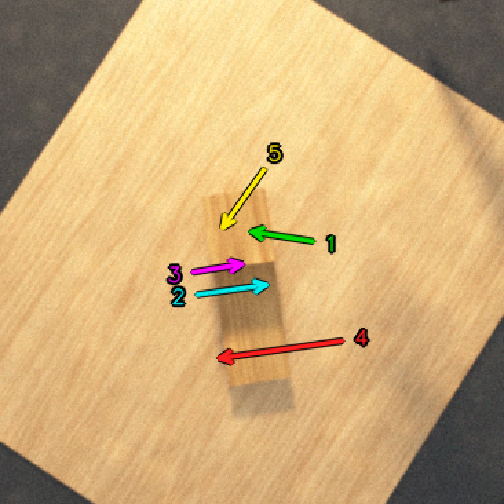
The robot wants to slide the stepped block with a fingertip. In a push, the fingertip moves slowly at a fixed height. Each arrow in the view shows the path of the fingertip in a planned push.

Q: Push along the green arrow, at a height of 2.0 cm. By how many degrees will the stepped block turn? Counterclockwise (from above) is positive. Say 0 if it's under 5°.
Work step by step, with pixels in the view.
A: The push goes from [312, 241] to [251, 231].
In the view, it goes mostly left.
The center of mass is at [243, 263].
The push's line passes above the center of mass.
Pushing left, above the center of mass, turns it counterclockwise.
Answer: 12
